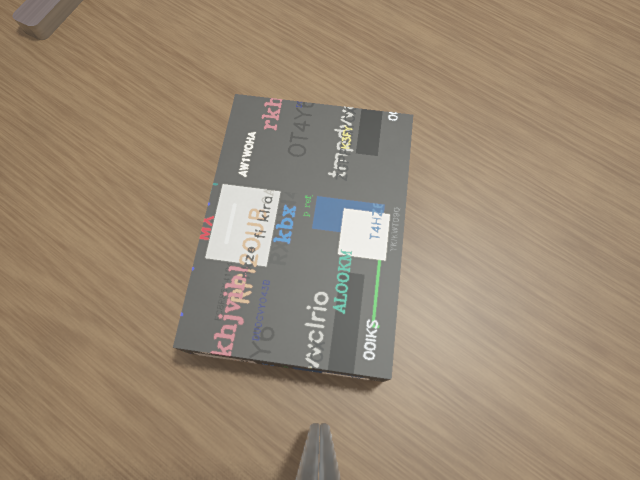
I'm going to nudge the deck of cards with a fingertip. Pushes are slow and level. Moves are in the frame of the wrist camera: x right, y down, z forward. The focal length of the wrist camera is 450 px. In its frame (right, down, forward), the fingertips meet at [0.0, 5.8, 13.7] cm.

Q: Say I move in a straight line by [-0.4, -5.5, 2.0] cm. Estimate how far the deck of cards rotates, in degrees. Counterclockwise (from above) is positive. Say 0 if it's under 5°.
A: 0
